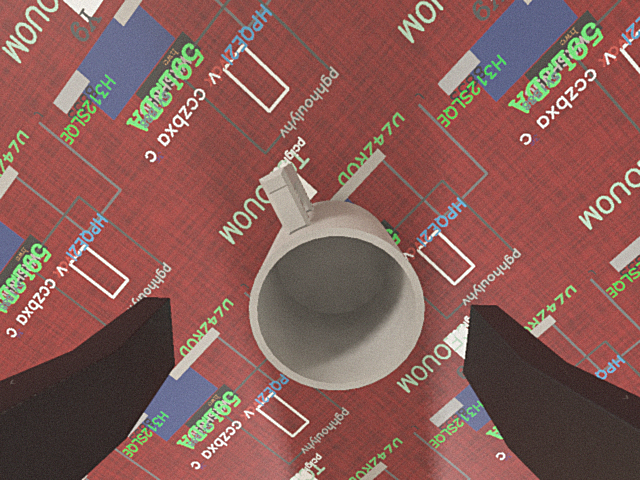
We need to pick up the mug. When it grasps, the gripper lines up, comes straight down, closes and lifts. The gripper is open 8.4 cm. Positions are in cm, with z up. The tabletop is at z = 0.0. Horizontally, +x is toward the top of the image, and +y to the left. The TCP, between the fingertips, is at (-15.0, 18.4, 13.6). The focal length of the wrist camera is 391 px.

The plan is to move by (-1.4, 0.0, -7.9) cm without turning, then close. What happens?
A finger hits the mug on the way in.

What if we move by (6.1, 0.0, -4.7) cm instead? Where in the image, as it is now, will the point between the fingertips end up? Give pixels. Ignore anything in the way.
(320, 123)

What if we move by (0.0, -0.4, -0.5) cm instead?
(331, 327)

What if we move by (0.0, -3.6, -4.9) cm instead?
(409, 279)

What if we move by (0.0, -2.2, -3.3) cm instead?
(379, 293)

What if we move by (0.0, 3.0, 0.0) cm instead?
(213, 335)

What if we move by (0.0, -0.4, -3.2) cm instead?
(331, 294)

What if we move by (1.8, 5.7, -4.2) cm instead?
(170, 240)

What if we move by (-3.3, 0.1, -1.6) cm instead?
(318, 399)
